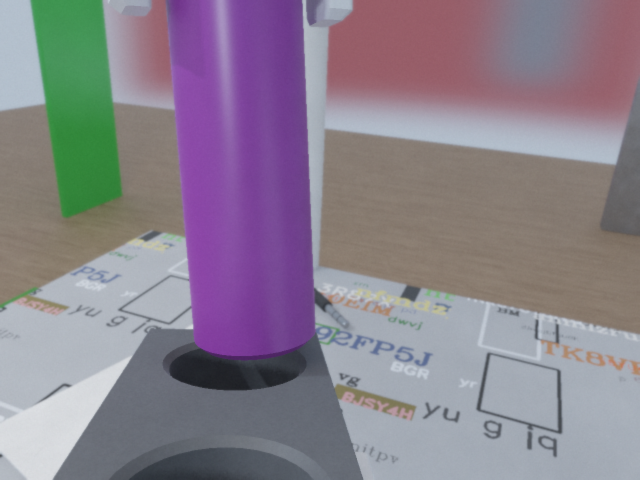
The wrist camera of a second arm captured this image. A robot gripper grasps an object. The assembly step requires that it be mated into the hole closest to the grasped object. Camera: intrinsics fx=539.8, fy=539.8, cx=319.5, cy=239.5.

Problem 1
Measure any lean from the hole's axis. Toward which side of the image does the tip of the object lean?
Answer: Right

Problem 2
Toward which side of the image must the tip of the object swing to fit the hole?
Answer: Left

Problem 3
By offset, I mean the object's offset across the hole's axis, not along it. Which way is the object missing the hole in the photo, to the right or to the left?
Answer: It's missing it to the right.

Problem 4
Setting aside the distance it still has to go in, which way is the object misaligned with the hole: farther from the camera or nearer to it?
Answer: Farther

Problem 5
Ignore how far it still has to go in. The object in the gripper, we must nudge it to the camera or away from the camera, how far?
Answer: To the camera, 4.2 mm.

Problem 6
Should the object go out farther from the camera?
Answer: No

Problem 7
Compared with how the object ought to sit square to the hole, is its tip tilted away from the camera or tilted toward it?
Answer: Away from the camera

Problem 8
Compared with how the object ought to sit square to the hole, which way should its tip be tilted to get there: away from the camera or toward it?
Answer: Toward it

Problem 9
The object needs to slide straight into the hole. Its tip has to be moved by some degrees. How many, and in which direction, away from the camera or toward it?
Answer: 2 degrees, toward the camera.
